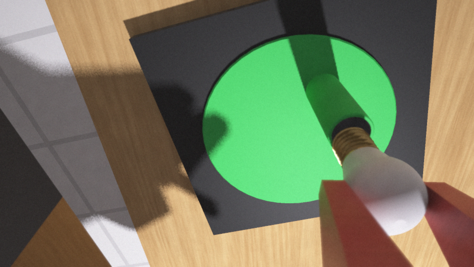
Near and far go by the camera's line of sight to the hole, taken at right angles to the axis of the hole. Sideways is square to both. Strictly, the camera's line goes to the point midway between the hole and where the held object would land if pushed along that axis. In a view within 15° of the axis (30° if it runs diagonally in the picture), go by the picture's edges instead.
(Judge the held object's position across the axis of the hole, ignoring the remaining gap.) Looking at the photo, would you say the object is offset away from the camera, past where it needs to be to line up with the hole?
Yes
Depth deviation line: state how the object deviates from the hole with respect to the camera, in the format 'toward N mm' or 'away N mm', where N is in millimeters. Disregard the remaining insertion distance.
away 2.8 mm
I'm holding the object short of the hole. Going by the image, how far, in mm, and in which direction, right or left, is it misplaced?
1.9 mm, left
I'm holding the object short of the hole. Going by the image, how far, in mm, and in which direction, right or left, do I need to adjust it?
1.9 mm, right
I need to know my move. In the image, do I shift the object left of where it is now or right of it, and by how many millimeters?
Right of it, 1.9 mm
